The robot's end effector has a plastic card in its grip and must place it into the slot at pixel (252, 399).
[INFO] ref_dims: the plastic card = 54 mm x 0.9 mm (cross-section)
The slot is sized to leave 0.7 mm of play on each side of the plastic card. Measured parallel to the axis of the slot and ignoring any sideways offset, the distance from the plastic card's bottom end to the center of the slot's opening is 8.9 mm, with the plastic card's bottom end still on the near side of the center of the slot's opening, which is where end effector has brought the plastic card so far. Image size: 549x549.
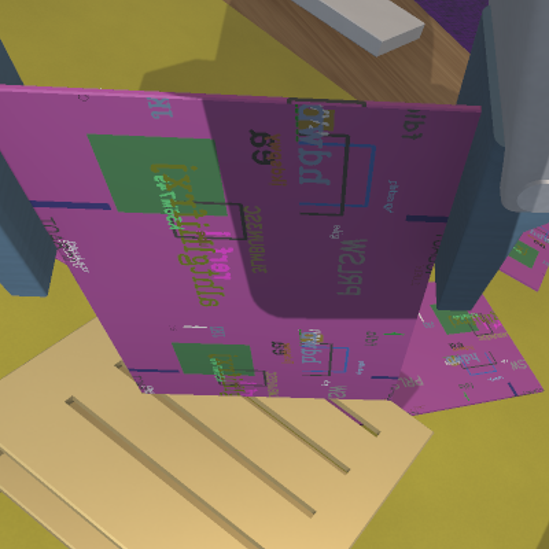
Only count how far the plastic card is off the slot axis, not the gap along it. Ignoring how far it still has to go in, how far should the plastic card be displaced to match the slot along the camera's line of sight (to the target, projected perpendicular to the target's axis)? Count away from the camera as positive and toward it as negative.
+4 mm
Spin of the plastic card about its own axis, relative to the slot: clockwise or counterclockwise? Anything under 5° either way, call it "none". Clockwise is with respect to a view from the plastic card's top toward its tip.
counterclockwise
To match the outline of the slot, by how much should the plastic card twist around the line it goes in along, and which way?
Clockwise, 35.3°.
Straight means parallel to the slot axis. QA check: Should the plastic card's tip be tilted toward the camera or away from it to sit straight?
The tip should be tilted 18.8° toward the camera.
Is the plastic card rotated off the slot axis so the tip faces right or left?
right
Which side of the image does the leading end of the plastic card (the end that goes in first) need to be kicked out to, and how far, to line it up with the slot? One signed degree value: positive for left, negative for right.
10.5°
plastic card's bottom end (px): (267, 395)
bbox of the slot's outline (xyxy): [158, 328, 350, 475]
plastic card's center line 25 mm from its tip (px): (260, 346)
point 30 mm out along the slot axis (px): (283, 313)
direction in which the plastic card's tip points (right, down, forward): [-0.05, 0.40, 0.91]
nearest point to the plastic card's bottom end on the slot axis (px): (260, 376)
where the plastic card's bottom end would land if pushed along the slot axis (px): (258, 418)
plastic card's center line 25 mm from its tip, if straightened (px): (296, 320)
